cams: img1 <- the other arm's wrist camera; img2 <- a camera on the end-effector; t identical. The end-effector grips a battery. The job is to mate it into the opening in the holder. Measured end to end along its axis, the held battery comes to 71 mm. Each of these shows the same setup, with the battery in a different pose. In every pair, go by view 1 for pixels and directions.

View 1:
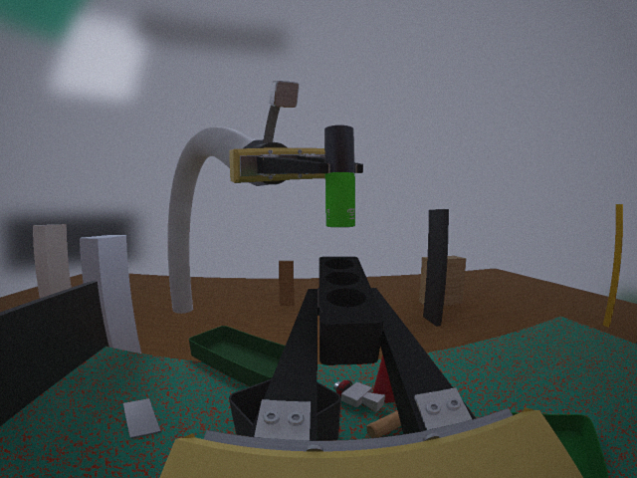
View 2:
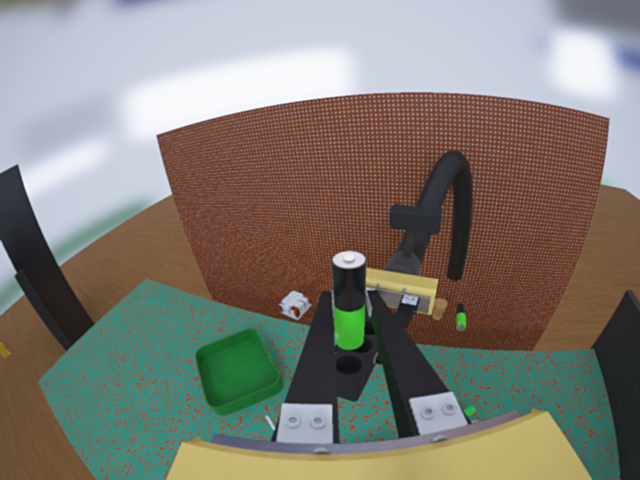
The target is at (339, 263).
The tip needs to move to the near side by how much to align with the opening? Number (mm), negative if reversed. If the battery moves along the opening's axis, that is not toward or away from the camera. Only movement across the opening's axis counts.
0.4

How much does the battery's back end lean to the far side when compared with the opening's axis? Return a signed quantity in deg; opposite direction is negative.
6.4
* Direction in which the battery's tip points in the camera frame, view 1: [0.02, 0.99, 0.13]
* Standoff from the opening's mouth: 28.0 mm

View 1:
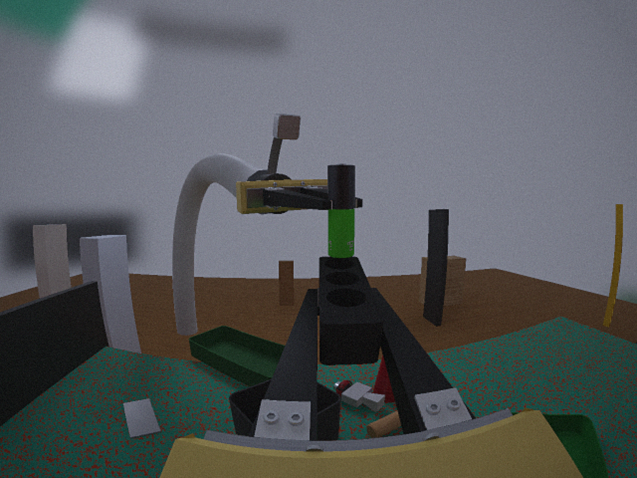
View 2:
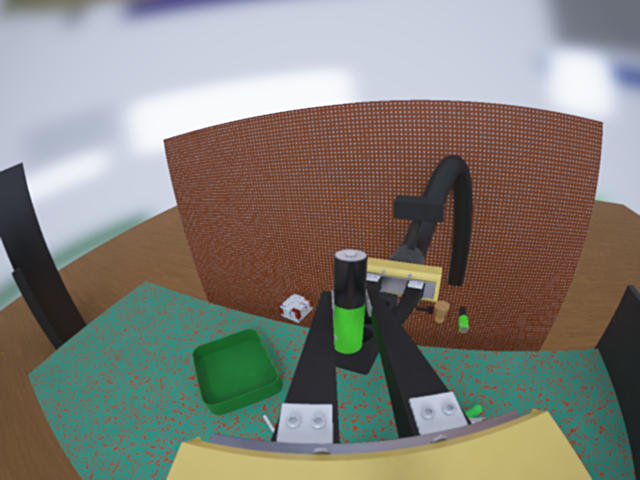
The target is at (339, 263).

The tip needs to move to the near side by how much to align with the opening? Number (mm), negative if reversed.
18.0

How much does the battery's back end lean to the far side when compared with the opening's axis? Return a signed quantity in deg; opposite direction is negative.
1.8
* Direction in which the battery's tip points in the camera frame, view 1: [0.01, 0.98, 0.21]
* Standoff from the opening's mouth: 1.3 mm

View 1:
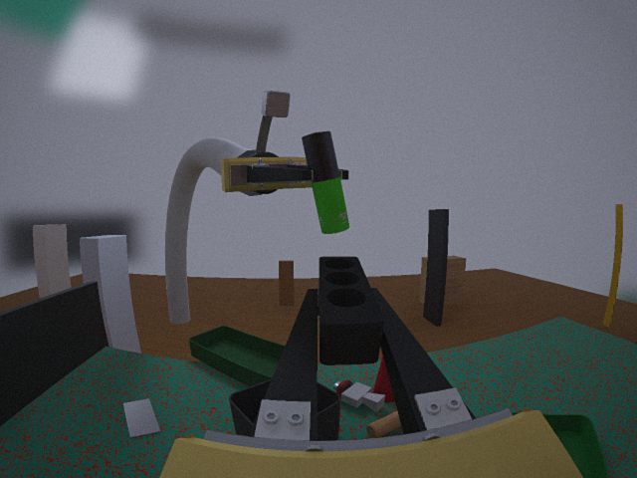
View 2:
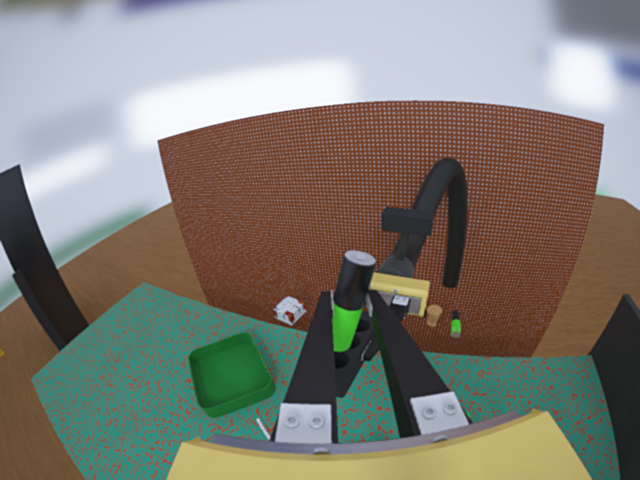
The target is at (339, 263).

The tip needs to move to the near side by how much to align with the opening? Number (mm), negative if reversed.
5.6

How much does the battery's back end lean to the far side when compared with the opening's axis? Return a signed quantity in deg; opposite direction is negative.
-2.1
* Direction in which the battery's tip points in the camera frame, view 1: [0.20, 0.95, 0.25]
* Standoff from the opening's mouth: 24.3 mm

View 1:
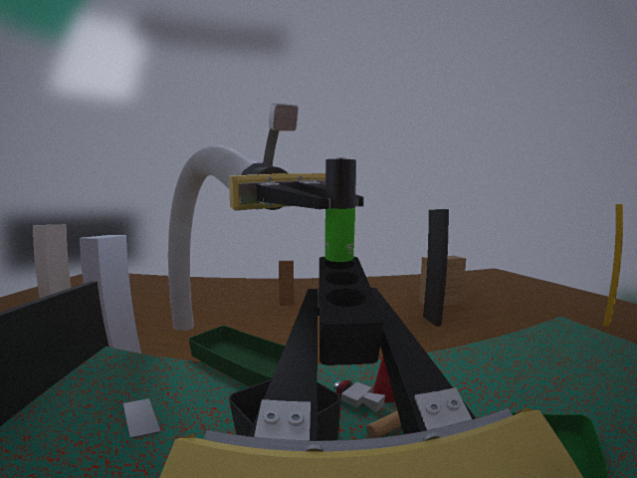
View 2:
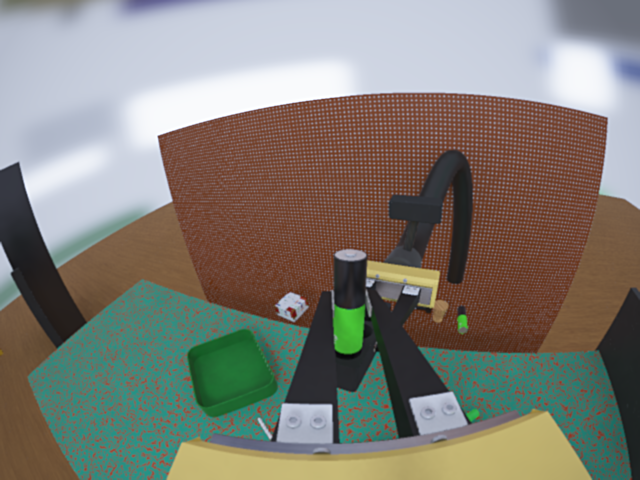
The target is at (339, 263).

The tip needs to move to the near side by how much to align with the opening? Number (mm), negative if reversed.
-0.4

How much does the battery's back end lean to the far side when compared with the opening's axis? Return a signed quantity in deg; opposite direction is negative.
0.0
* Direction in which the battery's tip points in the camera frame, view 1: [0.00, 0.97, 0.24]
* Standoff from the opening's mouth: 5.0 mm

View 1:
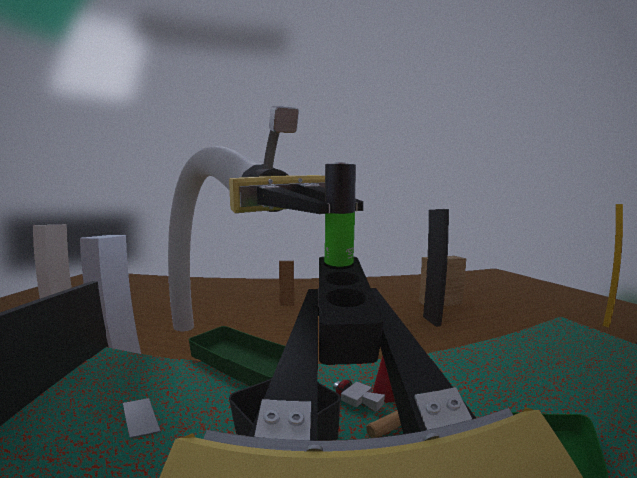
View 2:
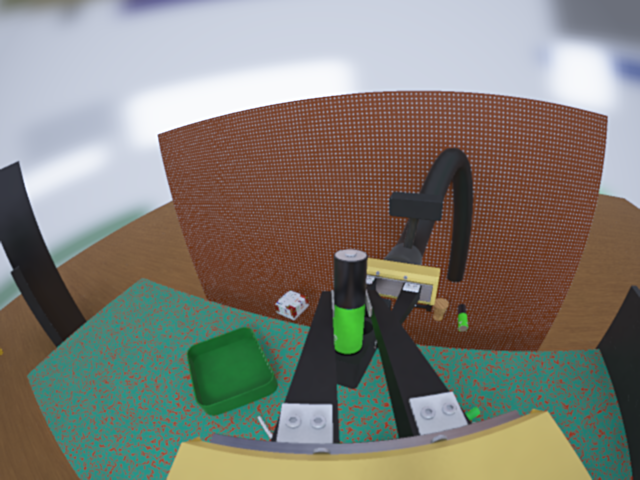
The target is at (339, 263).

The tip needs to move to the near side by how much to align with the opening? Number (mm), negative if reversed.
0.0

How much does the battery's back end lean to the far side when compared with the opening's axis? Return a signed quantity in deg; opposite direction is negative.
0.0
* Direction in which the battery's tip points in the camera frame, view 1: [0.00, 0.97, 0.24]
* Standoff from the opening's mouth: 1.6 mm
